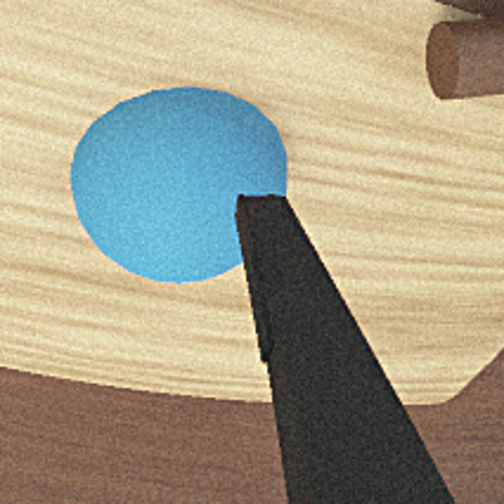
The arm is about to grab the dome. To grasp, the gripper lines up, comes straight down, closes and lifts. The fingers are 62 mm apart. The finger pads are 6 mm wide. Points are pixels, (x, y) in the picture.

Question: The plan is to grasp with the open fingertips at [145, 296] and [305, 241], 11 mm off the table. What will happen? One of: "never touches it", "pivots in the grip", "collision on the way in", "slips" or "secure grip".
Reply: never touches it
